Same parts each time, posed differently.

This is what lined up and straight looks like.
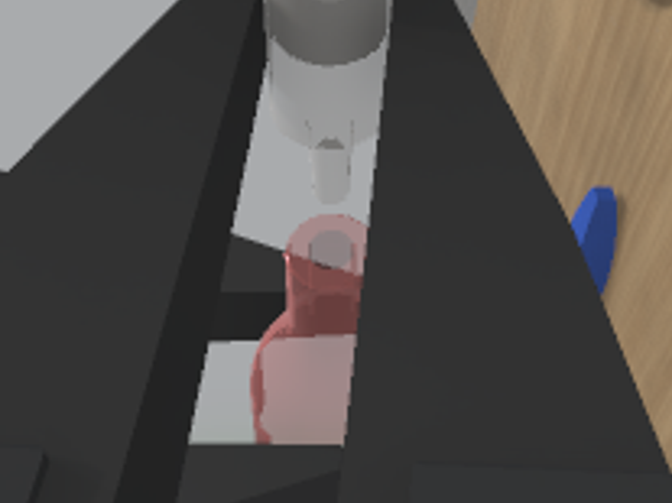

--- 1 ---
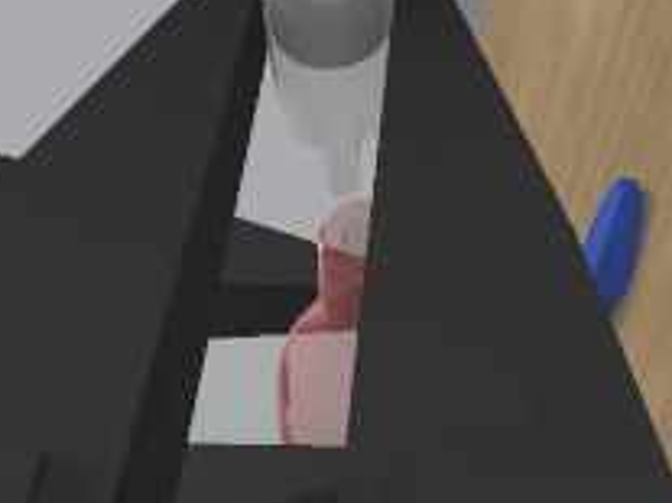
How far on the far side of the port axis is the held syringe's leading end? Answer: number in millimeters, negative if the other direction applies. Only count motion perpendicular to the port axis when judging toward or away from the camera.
7
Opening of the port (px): [368, 236]

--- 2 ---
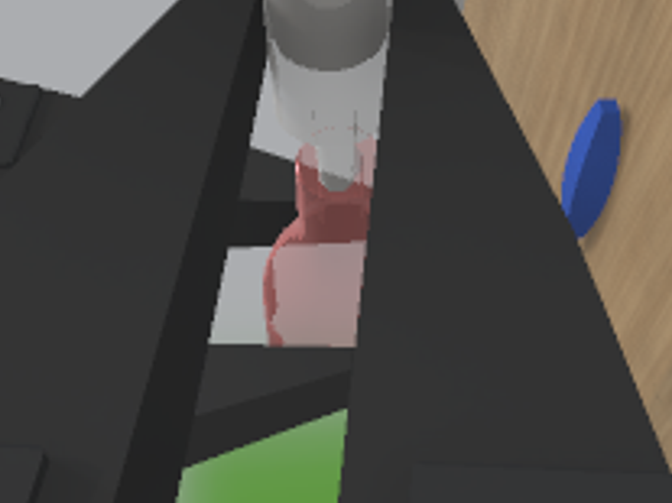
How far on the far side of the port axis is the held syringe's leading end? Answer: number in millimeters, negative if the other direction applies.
-6
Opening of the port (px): [341, 160]

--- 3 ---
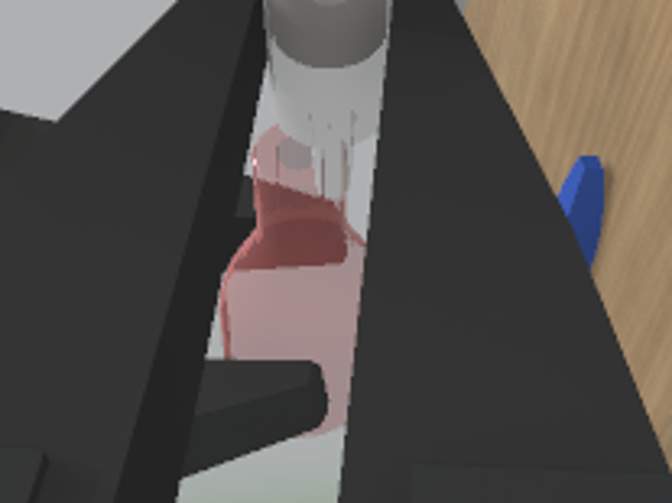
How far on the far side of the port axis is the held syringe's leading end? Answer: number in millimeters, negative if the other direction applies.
-6
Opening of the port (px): [299, 151]

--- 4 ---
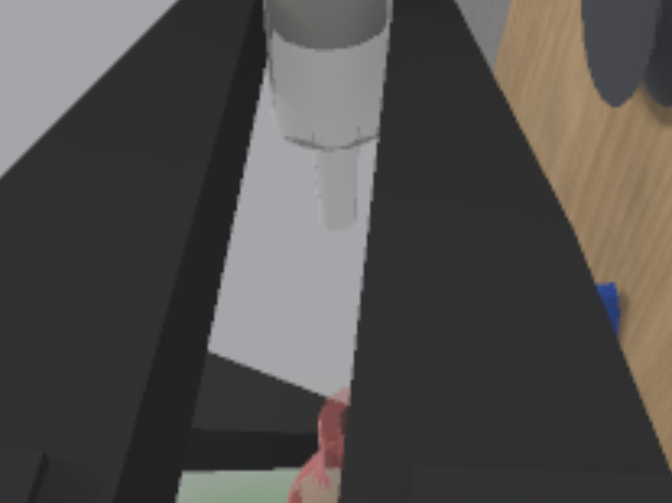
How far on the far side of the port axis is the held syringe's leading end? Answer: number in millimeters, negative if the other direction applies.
-1
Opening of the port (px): [358, 420]

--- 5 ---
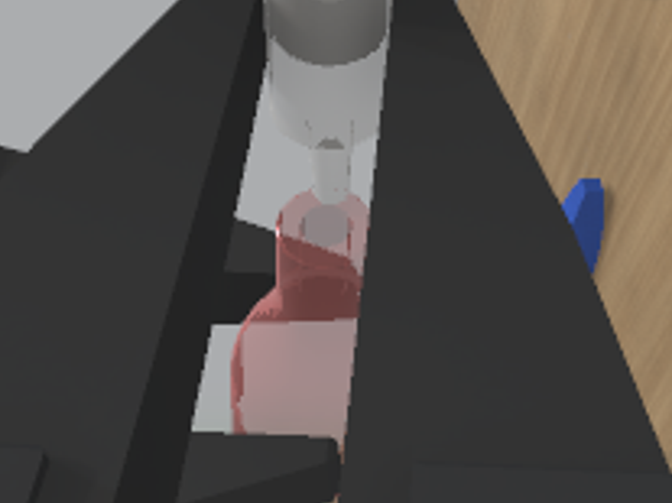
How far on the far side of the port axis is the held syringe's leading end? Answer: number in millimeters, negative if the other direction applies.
4
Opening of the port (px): [326, 225]

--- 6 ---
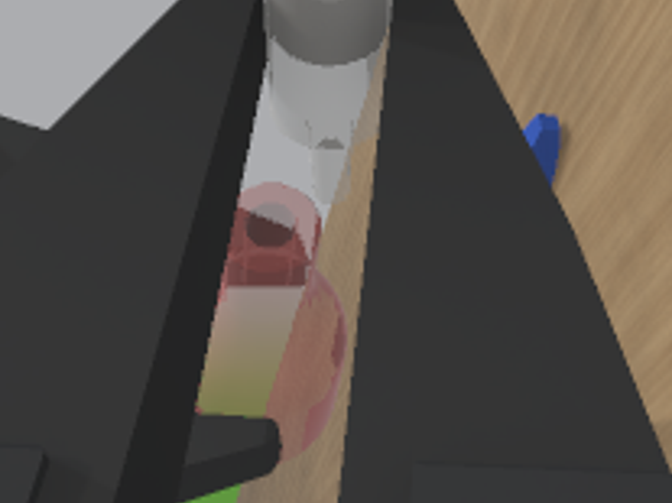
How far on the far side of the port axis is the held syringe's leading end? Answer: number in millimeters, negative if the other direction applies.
5
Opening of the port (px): [271, 225]

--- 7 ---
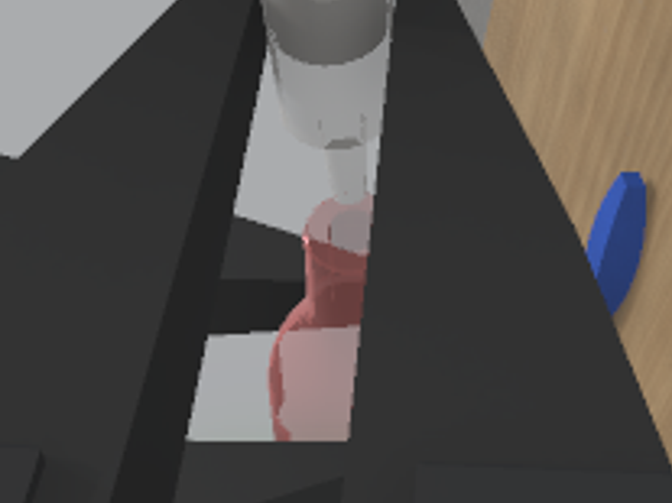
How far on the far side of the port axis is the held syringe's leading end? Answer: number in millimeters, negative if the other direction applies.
5
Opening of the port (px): [354, 230]
